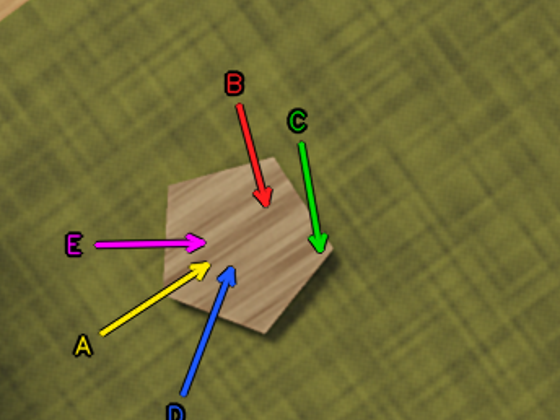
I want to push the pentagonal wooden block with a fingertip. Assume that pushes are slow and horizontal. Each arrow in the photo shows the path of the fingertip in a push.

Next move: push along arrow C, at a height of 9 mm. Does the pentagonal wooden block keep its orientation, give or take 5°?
No
